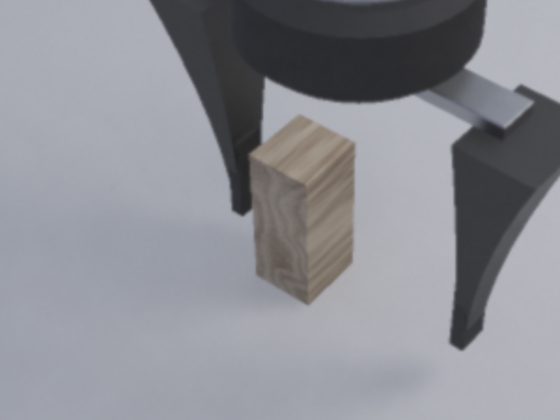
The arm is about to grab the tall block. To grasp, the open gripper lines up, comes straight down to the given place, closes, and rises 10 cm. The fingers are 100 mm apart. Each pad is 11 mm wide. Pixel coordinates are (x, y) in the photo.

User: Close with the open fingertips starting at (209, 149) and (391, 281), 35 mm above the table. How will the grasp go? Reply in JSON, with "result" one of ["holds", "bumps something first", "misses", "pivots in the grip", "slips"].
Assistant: {"result": "holds"}
